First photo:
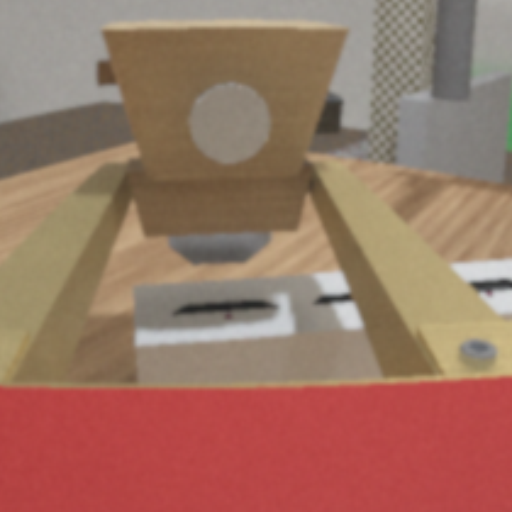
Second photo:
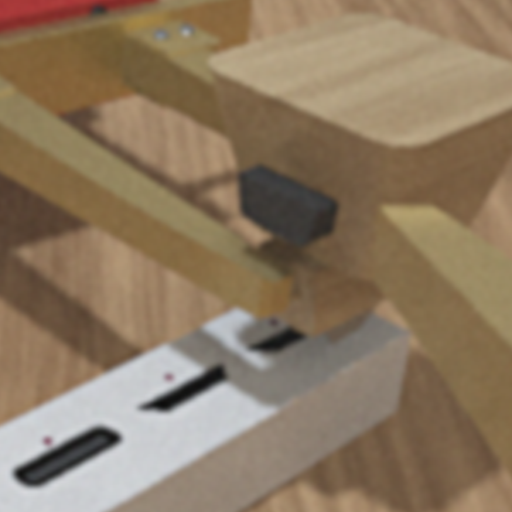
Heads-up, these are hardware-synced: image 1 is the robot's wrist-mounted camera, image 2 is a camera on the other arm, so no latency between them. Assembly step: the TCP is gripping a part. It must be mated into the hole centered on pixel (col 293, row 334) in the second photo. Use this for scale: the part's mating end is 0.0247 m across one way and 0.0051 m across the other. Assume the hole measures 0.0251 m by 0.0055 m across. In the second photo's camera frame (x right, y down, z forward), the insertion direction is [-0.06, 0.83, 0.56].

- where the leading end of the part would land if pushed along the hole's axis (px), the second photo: (337, 358)
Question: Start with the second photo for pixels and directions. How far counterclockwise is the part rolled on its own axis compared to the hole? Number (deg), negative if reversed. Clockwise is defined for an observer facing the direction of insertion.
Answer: -2
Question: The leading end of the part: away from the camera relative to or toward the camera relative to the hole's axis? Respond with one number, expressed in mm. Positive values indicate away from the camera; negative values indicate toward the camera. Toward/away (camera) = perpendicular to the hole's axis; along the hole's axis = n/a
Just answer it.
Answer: -7
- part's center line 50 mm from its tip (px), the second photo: (376, 107)
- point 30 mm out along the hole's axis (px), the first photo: (224, 179)
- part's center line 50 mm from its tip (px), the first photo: (218, 52)
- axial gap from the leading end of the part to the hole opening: 6 mm
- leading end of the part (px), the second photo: (341, 334)
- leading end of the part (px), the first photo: (219, 262)
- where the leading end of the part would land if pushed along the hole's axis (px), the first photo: (219, 285)
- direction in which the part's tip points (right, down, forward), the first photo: [-0.01, 0.94, 0.35]
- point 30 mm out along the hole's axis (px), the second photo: (310, 208)
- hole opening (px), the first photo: (225, 306)
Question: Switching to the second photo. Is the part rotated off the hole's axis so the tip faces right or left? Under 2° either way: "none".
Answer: none
